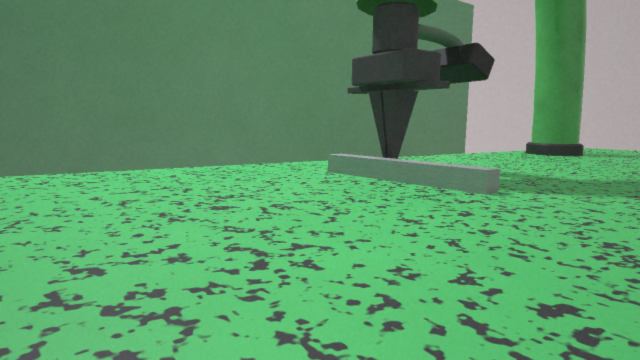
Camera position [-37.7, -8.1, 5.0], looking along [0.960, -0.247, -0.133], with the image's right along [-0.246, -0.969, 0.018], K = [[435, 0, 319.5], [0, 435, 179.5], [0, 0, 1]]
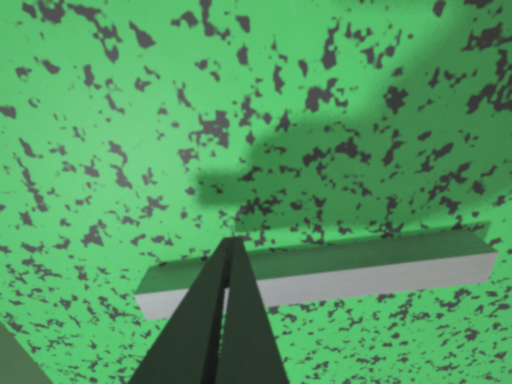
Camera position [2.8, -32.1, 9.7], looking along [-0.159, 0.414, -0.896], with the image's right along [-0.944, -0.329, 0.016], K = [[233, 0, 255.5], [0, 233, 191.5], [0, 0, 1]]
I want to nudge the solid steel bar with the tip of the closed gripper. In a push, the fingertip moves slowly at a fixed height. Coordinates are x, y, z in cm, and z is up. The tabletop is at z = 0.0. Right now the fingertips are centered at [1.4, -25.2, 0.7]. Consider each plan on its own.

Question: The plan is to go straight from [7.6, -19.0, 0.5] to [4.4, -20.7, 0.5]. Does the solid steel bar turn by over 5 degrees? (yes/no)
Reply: no

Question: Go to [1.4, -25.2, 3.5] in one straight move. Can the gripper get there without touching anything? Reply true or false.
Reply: true

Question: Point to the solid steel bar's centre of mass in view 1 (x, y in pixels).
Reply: [400, 170]

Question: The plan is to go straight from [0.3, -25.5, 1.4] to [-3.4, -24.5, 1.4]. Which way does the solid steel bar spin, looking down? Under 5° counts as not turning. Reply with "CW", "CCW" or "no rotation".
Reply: no rotation

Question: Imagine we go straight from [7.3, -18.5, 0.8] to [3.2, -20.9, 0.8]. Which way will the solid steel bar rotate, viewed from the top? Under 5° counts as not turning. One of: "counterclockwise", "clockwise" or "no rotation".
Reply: no rotation

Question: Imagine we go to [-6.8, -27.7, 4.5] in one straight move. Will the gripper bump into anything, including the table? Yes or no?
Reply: No

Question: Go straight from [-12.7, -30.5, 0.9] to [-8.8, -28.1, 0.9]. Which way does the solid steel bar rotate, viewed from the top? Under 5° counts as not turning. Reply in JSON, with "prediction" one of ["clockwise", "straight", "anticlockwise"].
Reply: {"prediction": "straight"}

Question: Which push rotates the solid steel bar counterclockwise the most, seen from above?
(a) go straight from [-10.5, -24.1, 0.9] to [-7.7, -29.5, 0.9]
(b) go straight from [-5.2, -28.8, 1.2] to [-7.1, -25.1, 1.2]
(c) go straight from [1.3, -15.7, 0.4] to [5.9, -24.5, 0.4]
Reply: (a)

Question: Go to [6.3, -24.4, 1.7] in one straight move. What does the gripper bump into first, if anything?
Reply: Nothing
